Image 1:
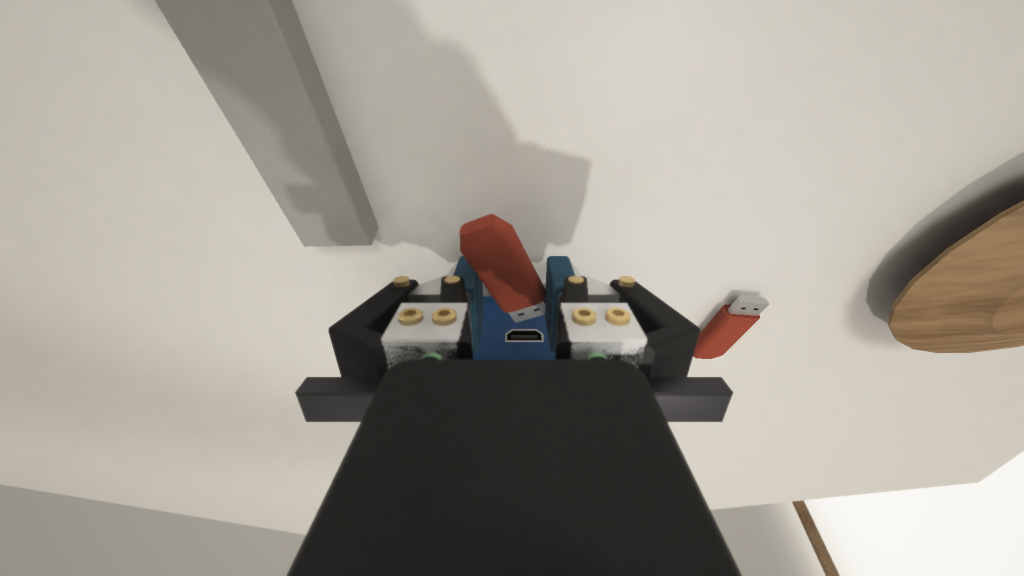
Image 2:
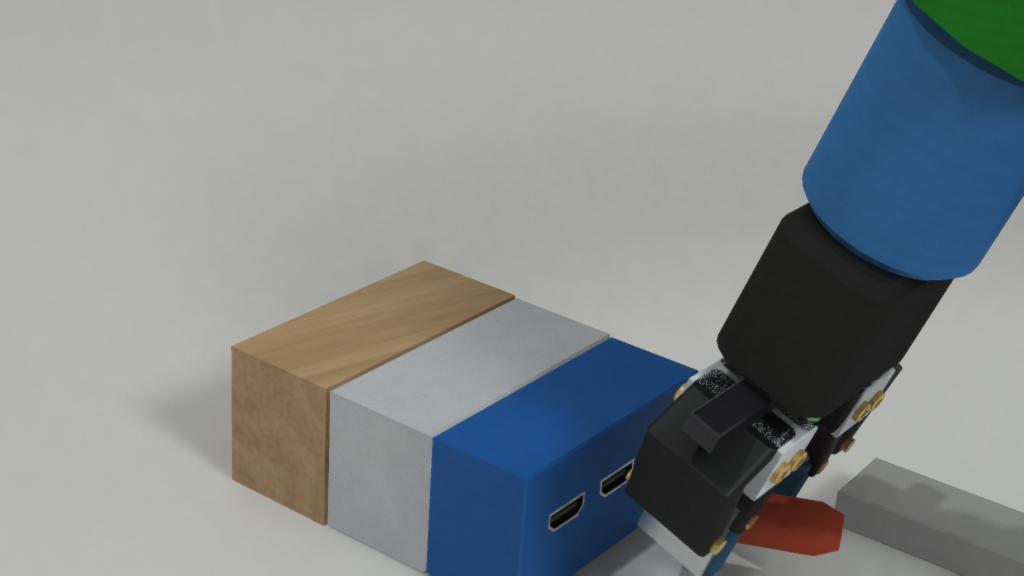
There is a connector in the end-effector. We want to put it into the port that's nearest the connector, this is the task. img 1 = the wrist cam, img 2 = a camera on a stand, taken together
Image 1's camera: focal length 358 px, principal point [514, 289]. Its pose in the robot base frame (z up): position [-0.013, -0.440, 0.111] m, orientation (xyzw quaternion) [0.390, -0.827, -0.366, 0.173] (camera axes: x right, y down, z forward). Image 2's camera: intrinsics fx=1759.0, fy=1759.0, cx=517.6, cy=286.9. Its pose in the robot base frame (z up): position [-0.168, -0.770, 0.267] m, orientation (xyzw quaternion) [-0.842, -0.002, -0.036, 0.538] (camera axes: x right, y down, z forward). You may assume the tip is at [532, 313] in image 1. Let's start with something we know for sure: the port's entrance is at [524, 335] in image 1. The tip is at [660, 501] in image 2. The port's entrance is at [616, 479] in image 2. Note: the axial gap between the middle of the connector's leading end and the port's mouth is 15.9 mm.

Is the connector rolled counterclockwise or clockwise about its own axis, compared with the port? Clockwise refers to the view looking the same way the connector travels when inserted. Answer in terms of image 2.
Counterclockwise

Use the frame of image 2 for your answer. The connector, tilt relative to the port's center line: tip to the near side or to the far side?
Near side

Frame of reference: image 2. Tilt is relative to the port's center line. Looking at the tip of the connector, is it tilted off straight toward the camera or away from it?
Toward

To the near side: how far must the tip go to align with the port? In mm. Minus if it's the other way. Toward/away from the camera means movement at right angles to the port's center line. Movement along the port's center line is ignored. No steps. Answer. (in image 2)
-2.7

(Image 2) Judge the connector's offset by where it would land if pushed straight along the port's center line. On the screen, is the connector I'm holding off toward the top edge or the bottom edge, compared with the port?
bottom

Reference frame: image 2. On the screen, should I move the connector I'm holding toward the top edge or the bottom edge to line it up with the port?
top
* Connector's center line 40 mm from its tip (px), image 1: [487, 241]
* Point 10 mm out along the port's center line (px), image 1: [524, 321]
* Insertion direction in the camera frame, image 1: [0.00, 0.67, 0.74]
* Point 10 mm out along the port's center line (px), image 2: [647, 493]
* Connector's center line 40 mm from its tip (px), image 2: [813, 527]
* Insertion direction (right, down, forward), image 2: [-0.79, -0.30, 0.53]
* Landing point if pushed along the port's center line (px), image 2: [611, 480]
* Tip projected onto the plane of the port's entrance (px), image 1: [530, 337]
